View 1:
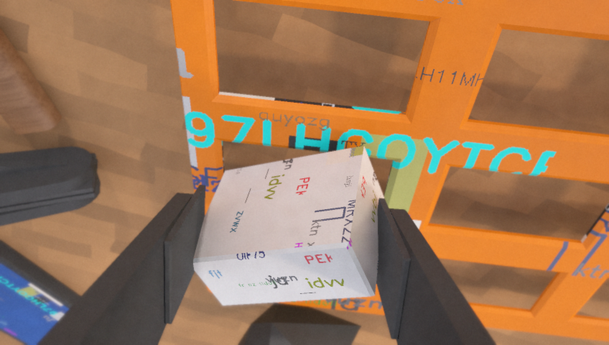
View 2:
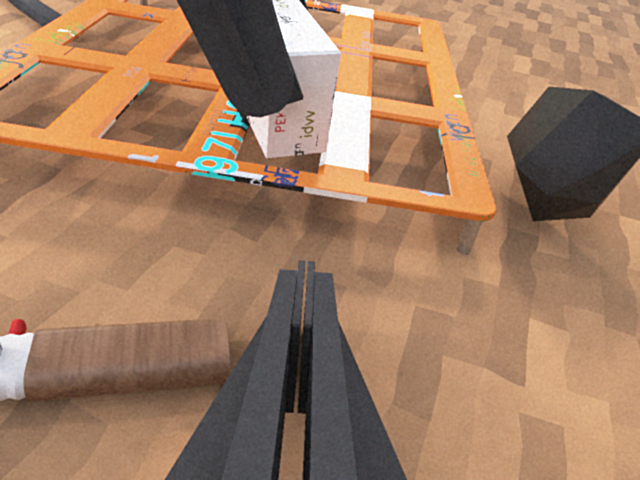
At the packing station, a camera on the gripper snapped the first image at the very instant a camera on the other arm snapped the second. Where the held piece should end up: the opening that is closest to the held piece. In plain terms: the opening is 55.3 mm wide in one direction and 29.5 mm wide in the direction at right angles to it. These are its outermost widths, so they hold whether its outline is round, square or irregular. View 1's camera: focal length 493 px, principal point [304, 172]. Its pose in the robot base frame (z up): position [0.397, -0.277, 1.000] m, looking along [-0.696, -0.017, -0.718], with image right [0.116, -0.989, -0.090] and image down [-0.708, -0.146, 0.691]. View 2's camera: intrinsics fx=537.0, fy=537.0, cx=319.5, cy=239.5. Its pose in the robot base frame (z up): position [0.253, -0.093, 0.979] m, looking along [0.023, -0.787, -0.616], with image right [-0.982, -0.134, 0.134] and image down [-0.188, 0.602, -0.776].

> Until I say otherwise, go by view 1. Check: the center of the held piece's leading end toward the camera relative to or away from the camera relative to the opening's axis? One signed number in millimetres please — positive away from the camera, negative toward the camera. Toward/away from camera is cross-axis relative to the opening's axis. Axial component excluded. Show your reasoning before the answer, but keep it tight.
View 1: leading end at [304, 182], opening at [303, 185]
View 2: leading end at [277, 120], opening at [286, 128]
Let g be the gap along the axis, d the offset away from view 1's camera, and s the offset to the right in view 1
s ≈ -0.1 mm
In view 1 it looks -1.0 mm out along the axis: 0.71 g + 0.7 d = -1.0
In view 2 it looks -4.0 mm across the axis (right is positive): 0.99 d + 0.11 s = -4.0
Solving: g = 2.6 mm, d = -4.0 mm
=> -4.0
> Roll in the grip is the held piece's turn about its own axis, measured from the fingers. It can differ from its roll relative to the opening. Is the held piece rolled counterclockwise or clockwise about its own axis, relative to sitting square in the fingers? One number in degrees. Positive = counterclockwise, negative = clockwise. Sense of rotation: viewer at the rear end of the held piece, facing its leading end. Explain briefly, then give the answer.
Across its leading end, its midline runs from [242, 192] to [372, 171]
Square in the fingers, that would run from [235, 170] to [374, 195]
So it's rolled about 26° counterclockwise
=> 26
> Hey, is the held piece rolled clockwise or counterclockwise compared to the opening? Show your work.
Across its leading end, its midline runs from [242, 192] to [372, 171]
Matched to the opening, that would run from [235, 169] to [374, 195]
So it's rolled about 26° counterclockwise
=> Counterclockwise
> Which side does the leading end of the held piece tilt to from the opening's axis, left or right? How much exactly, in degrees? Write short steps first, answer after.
Leading end at [304, 182]
30 mm back along its center line: [284, 254]
If it were straight, that would be at [294, 256]
The difference has a component of 10.1 px left
At about 3.52 px/mm, that's 10.1 / 3.52 = 2.9 mm
Its rear end leans asin(2.9 / 30) = 6° that way, so its leading end points right
=> Right, 6°
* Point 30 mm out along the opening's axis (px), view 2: [295, 50]
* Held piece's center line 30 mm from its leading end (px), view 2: [282, 44]
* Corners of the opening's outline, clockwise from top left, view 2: [261, 93], [329, 104], [318, 171], [233, 157]
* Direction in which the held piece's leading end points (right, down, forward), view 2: [-0.12, 0.72, 0.69]
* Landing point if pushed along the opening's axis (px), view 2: [276, 126]
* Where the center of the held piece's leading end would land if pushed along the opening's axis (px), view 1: [304, 176]
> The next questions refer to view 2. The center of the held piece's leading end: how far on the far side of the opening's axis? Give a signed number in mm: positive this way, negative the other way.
0.4
